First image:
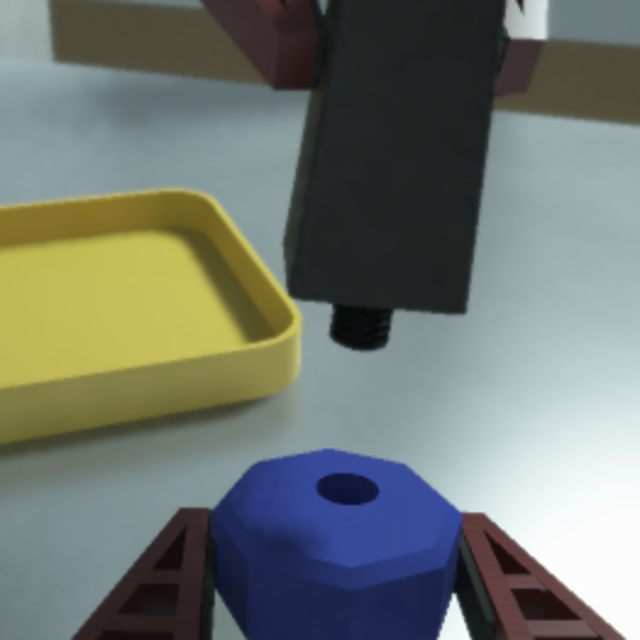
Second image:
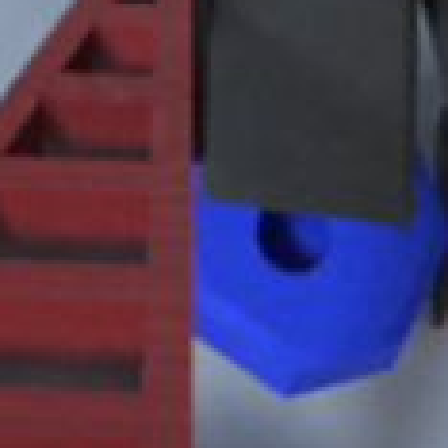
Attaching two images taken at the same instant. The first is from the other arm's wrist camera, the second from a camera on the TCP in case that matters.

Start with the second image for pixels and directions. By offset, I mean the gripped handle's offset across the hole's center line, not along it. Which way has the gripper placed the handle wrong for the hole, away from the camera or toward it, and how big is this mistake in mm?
Away from the camera, 1.4 mm.
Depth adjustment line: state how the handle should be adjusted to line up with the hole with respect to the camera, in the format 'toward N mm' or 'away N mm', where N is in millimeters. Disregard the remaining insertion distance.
toward 1.4 mm
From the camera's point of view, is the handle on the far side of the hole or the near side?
The far side
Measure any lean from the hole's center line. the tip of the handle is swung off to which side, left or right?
right
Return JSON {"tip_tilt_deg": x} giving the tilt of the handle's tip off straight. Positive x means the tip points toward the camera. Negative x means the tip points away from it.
{"tip_tilt_deg": 4}
